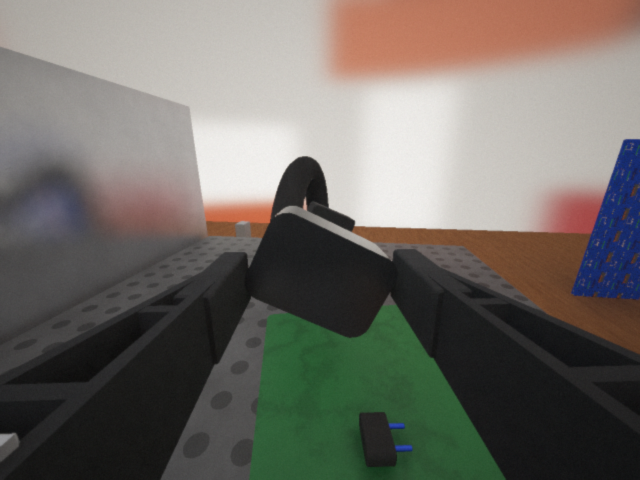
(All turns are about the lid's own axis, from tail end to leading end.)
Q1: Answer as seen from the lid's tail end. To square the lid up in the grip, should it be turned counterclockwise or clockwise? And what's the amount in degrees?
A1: 27° counterclockwise
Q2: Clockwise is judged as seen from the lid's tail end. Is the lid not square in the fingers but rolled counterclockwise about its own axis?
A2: No
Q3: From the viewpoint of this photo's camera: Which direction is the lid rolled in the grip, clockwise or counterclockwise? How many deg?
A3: 27° clockwise
